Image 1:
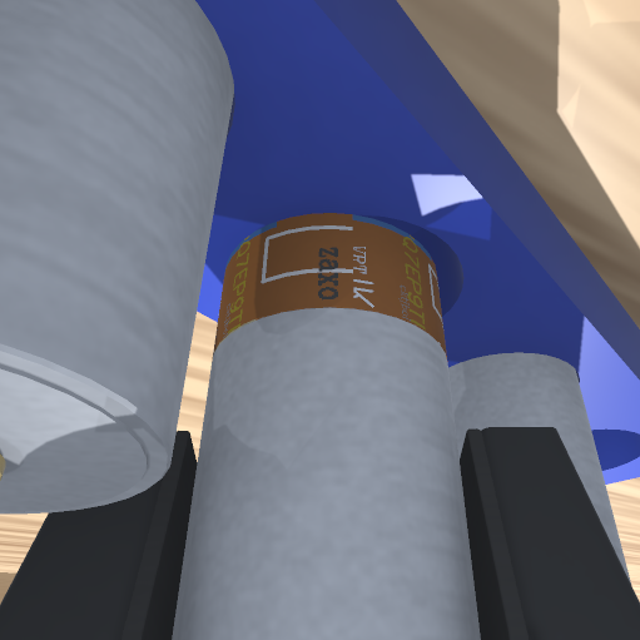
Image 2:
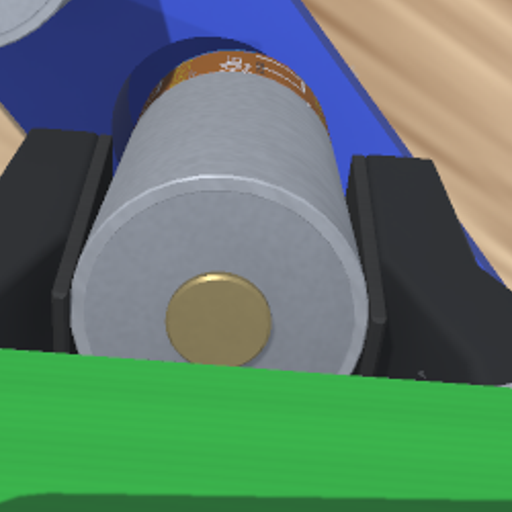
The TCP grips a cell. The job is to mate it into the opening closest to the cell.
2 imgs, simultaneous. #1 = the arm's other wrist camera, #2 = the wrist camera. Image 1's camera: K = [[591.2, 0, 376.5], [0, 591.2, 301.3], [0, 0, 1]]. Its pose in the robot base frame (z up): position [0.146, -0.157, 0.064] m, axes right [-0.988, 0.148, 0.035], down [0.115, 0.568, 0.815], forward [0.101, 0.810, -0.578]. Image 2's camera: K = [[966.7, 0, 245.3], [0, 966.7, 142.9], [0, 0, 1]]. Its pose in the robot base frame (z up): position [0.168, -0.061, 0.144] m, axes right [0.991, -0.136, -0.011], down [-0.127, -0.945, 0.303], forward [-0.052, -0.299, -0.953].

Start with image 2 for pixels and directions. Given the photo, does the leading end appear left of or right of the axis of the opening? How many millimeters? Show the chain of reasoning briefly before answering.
Leading end at x=232, y=142, opening at x=209, y=132
Gap along the axis ≈ 0.1 mm
Pushed straight in, it lands at x=232, y=142
Its miss has a component of 24.5 px right
Scale that way ≈ 7.37 px/mm
Offset = 24.5 / 7.37 = 3.3 mm
Final answer: right, 3.3 mm
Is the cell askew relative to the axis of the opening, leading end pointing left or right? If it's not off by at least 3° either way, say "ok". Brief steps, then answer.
Leading end at x=232, y=142
50 mm back along its center line: x=218, y=317
If it were straight, that would be at x=218, y=317
The difference has a component of 0.0 px right
At about 11.57 px/mm, that's 0.0 / 11.57 = 0.0 mm
Its back end leans asin(0.0 / 50) = 0° that way
Final answer: ok
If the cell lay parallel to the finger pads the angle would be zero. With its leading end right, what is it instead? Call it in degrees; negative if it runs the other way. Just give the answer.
0
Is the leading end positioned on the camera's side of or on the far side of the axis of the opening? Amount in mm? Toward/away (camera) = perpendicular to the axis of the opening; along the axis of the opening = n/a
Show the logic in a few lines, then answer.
Image 2: leading end at x=232, y=142, opening at x=209, y=132
Image 1: leading end at x=332, y=284, opening at x=358, y=288
Let g be the gap along the axis, d the offset away from image 2's camera, and s the offset to the right in image 2
s ≈ 3.3 mm
In image 2 it looks 0.8 mm out along the axis: 0.3 g + 0.95 d - 0.04 s = 0.8
In image 1 it looks -0.6 mm out along the axis: 0.8 g - 0.59 d - 0.06 s = -0.6
Solving: g = 0.2 mm, d = 0.9 mm
Final answer: far side, 0.9 mm
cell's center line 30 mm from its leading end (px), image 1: x=329, y=536
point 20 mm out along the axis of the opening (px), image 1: x=361, y=438
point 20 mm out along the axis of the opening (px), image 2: x=201, y=183
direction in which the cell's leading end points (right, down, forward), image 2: [0.01, -0.30, 0.95]
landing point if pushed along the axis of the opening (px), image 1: x=332, y=283
